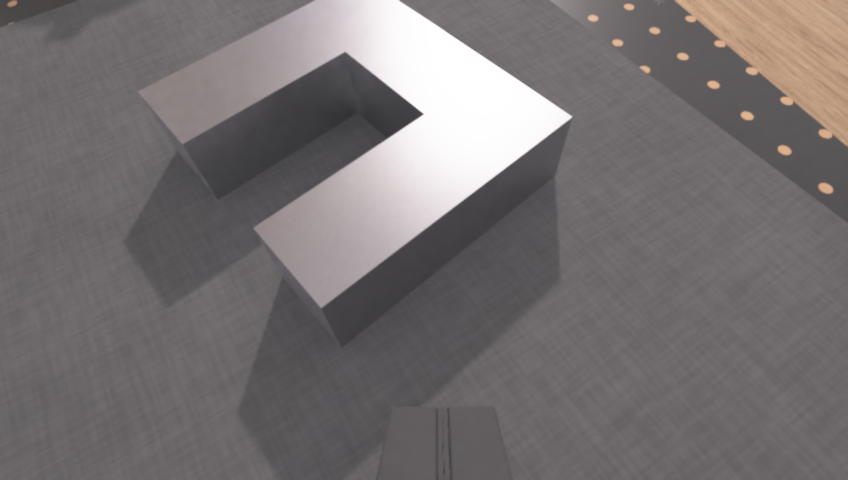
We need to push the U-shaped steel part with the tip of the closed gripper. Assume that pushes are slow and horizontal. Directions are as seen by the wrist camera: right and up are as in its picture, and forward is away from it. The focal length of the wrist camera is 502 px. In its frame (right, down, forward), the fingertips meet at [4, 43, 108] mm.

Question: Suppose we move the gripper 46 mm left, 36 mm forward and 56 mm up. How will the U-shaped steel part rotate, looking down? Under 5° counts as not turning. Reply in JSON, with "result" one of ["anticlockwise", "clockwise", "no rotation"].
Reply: {"result": "clockwise"}

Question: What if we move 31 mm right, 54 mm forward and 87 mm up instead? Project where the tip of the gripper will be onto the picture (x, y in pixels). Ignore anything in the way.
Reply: [531, 104]

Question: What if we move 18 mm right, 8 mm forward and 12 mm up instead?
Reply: [520, 372]
